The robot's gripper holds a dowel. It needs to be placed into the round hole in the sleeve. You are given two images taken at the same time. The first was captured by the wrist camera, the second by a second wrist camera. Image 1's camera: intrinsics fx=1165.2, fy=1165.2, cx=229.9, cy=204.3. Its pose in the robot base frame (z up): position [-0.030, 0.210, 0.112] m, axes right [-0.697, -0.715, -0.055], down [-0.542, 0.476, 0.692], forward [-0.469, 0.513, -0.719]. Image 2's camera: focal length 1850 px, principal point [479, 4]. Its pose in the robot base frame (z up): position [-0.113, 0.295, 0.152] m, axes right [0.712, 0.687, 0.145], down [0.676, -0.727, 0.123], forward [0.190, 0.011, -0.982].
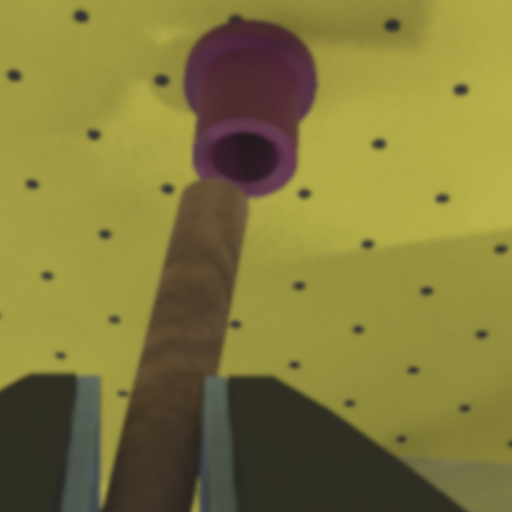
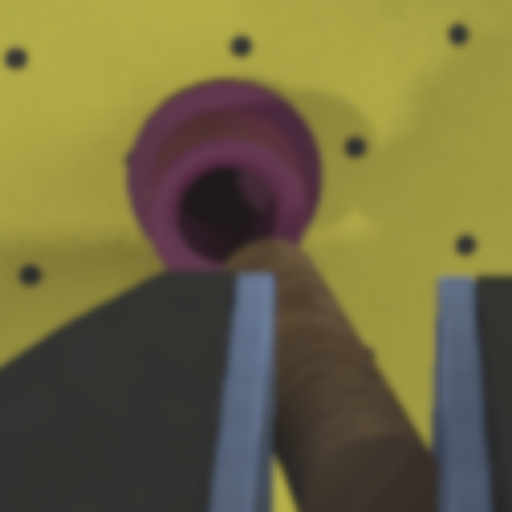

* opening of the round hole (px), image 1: [244, 162]
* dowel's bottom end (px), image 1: [214, 204]
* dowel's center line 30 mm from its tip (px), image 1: [160, 451]
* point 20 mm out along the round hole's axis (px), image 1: [235, 298]
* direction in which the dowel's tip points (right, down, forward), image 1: [0.14, -0.70, 0.70]
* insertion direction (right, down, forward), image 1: [0.06, -0.69, 0.72]
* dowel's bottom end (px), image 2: [269, 290]
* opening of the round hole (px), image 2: [227, 217]
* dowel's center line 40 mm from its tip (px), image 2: [371, 497]
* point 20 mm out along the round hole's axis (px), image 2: [231, 292]
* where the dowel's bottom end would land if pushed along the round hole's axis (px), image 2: [265, 254]
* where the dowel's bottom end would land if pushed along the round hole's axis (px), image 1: [220, 141]

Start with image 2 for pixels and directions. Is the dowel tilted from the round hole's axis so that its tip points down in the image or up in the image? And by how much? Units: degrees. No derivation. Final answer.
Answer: down, 1°

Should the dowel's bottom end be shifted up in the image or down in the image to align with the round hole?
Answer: up

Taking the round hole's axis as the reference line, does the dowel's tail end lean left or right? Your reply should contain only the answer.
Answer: right

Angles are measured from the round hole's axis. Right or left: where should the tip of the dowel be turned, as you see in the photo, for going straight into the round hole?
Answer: right

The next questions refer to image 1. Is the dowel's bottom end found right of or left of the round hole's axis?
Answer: left

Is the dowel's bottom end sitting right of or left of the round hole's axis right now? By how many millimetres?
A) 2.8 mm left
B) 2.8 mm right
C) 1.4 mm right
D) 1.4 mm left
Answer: A

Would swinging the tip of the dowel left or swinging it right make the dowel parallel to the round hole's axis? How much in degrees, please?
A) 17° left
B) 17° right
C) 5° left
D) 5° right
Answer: C

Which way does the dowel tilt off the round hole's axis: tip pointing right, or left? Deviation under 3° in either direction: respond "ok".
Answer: right

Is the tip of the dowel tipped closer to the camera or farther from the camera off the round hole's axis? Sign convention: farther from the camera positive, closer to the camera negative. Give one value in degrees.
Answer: -1
